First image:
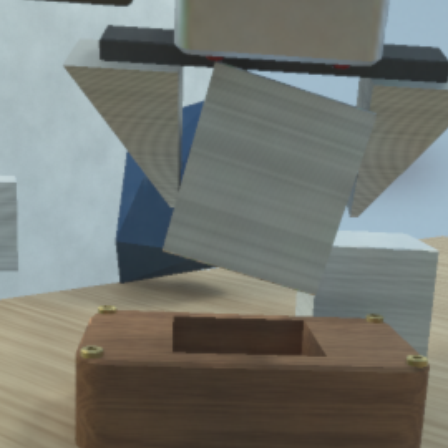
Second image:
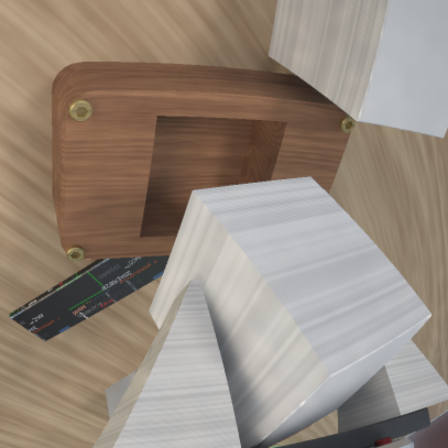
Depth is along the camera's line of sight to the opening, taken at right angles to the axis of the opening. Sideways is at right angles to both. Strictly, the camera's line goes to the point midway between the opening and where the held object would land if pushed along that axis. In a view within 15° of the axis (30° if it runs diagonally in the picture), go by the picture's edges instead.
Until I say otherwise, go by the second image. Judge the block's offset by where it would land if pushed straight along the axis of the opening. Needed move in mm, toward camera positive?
1.5 mm
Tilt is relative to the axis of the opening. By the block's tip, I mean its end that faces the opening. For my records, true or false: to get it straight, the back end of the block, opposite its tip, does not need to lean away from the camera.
True
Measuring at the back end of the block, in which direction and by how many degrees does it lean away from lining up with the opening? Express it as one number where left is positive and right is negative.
-8°
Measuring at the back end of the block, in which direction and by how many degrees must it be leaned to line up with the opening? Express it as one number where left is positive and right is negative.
+8°
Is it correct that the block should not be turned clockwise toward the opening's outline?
Yes
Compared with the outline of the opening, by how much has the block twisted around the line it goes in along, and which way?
Clockwise, 4°.
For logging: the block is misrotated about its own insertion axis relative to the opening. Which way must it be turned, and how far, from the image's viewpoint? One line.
counterclockwise 4 degrees
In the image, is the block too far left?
Yes
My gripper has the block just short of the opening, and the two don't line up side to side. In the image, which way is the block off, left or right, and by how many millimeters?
Left, 5.8 mm
